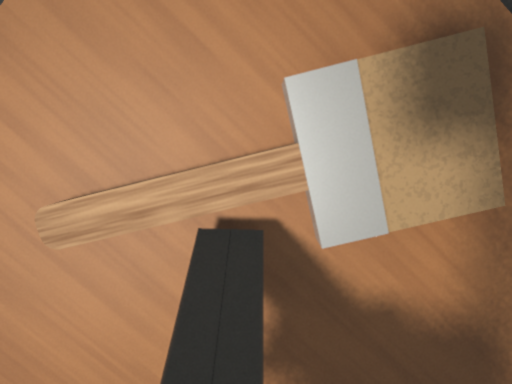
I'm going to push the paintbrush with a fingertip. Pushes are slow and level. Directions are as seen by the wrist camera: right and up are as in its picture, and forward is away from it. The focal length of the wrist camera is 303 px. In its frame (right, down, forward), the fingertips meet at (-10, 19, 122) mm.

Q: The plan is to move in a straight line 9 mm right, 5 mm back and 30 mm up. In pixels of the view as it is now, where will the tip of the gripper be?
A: (253, 164)

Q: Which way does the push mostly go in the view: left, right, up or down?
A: up

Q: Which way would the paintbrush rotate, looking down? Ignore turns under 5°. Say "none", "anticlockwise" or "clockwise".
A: clockwise

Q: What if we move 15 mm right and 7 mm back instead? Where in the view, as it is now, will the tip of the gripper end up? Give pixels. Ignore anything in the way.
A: (269, 243)

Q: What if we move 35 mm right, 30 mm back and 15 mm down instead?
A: (338, 305)
